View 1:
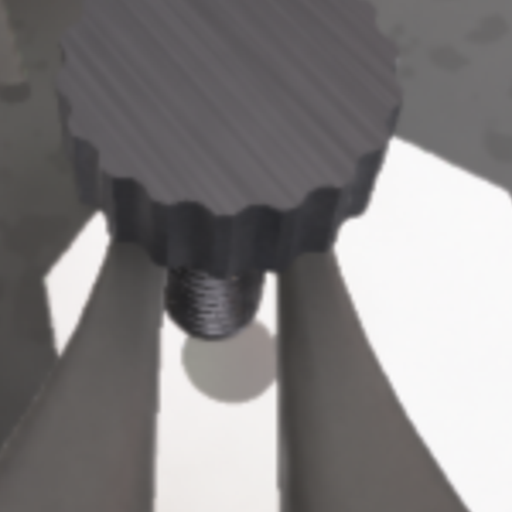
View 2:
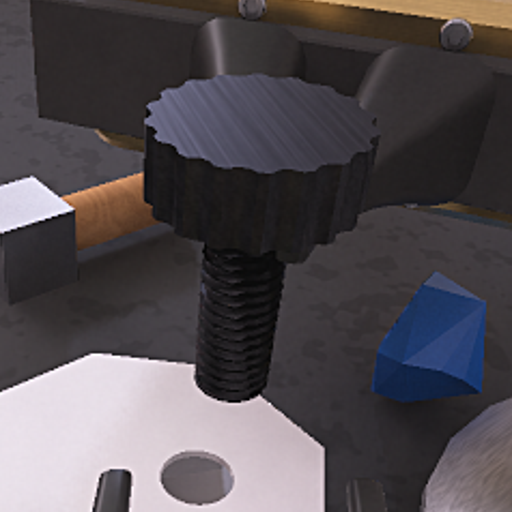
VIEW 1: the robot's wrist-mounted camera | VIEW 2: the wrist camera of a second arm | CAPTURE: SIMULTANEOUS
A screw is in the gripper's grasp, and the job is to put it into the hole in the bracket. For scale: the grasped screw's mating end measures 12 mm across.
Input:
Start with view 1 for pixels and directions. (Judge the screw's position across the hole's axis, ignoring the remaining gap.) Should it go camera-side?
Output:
No.
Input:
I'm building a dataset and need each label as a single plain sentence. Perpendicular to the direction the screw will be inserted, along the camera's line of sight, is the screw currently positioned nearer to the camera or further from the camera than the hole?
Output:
It is positioned nearer to the camera.
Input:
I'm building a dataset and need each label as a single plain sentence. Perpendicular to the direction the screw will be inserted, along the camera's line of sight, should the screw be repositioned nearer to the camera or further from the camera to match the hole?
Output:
It should be repositioned further from the camera.
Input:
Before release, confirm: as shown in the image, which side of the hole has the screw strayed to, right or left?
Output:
Left
